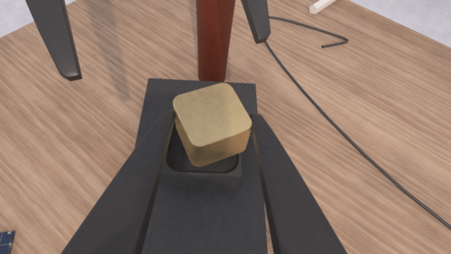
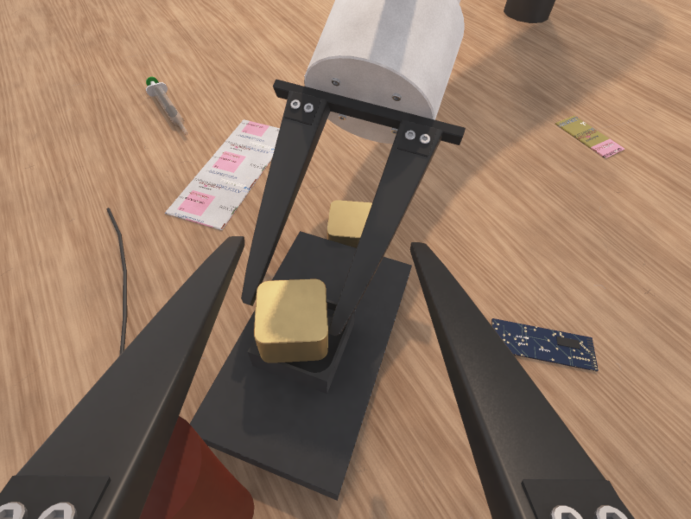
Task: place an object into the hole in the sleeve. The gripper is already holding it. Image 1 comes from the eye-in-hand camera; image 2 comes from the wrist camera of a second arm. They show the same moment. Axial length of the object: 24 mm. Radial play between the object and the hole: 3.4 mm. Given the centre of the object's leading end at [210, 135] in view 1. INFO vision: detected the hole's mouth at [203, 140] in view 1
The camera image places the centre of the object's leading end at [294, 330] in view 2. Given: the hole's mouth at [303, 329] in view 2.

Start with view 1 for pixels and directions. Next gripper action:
Roll the object 24° clockwise, as seen from its top. Move the object 4.3 mm left and 3.3 mm to the near side. Then push it straight in.
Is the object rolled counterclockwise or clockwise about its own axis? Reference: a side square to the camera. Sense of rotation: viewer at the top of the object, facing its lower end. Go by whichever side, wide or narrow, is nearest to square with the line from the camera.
Counterclockwise
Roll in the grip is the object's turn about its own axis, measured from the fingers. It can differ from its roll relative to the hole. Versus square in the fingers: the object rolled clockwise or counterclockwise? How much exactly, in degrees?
Counterclockwise, 24°
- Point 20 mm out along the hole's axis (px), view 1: [203, 122]
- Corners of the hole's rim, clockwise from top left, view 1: [171, 110], [237, 113], [239, 174], [164, 171]
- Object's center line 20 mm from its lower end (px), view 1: [211, 116]
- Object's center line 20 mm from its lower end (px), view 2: [291, 313]
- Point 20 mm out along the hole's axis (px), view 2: [302, 311]
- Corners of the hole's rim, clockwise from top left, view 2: [285, 287], [352, 310], [325, 377], [251, 350]
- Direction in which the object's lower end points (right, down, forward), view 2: [-0.04, 0.60, 0.80]
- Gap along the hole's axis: 1.2 mm
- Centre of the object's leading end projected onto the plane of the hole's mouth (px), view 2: [294, 331]
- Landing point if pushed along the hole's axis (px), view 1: [210, 136]
